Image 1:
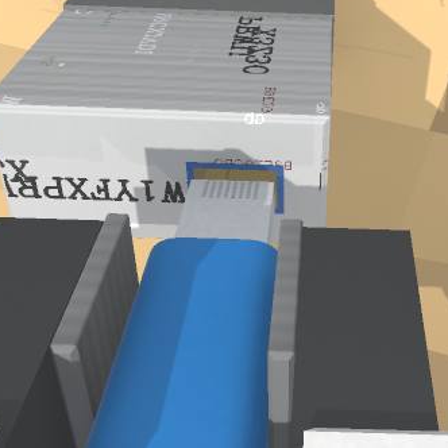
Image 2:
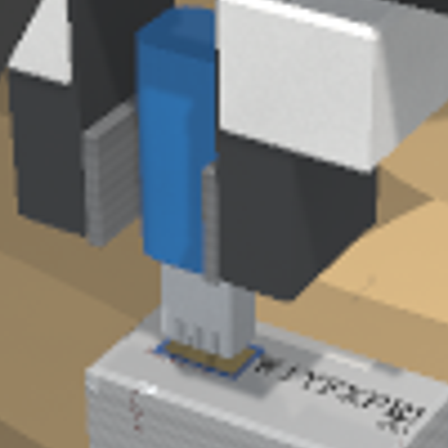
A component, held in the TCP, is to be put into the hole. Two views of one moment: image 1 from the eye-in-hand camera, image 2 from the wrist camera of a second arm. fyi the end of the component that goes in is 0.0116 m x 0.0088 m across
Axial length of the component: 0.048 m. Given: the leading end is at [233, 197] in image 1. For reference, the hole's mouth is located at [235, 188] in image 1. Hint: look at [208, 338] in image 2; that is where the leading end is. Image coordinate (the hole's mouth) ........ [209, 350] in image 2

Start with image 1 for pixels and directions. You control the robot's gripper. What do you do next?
It's lined up and straight, so slide it straight in.
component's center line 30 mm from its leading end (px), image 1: [196, 384]
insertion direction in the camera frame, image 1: [0.01, -0.50, 0.87]
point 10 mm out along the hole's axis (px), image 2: [208, 292]
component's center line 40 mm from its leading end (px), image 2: [205, 87]
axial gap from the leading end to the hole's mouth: 2 mm
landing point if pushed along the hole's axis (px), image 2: [209, 351]
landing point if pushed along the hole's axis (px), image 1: [235, 187]
